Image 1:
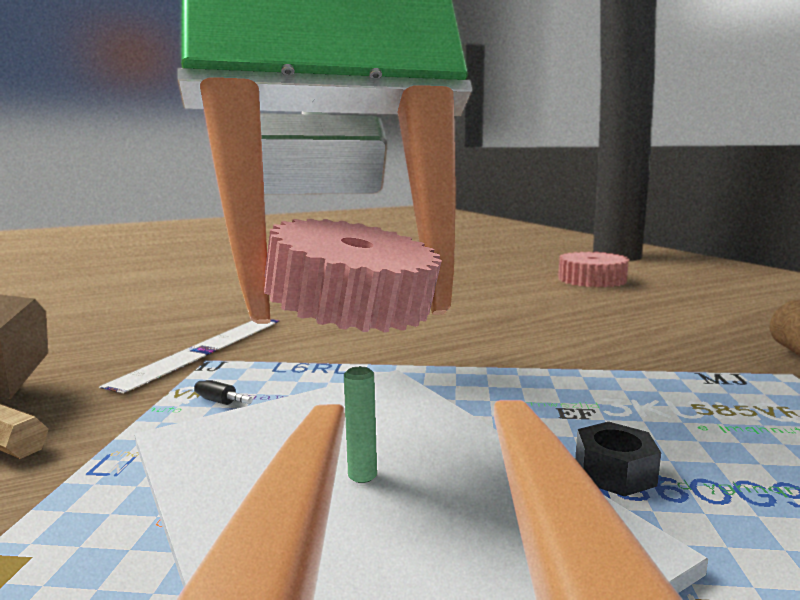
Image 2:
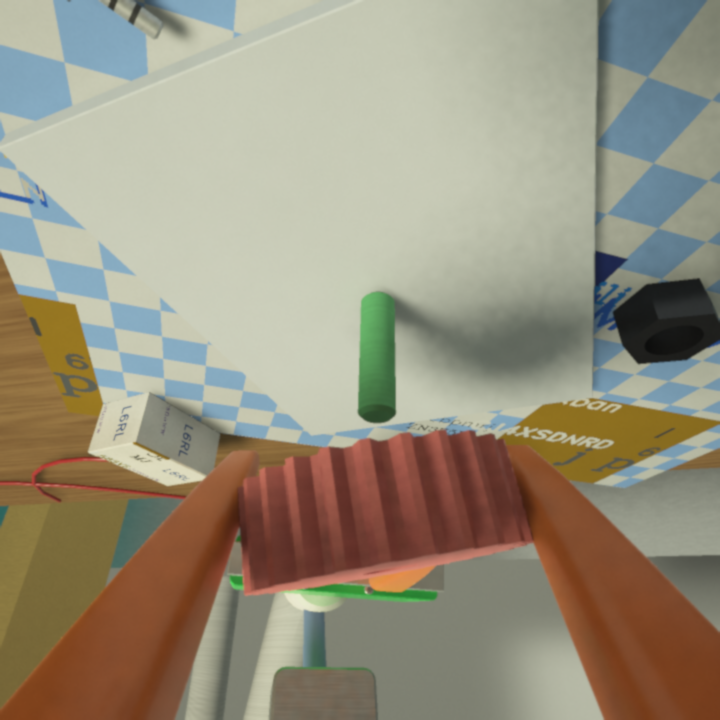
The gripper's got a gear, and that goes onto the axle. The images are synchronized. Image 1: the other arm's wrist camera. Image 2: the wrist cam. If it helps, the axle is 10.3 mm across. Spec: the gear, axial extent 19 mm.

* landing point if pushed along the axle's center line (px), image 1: [350, 354]
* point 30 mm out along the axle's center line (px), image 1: [355, 282]
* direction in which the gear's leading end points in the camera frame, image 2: [-0.16, -0.90, 0.41]
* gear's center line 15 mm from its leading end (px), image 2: [386, 546]
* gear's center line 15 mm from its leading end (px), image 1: [355, 255]
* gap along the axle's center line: 21.4 mm
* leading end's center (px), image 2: [373, 474]
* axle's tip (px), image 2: [376, 417]
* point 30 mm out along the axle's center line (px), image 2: [376, 533]
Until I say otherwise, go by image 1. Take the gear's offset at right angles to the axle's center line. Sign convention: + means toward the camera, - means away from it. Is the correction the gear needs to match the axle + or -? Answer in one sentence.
The correction is +.
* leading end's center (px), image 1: [348, 296]
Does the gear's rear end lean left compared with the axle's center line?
no
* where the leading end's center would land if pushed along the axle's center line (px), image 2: [374, 387]
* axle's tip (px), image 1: [358, 370]
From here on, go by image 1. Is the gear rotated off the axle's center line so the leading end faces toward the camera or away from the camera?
away
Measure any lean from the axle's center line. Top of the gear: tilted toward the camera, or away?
Toward
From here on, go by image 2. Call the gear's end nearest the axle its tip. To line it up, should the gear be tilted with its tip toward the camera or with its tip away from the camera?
Tilt it 7° with its tip away from the camera.
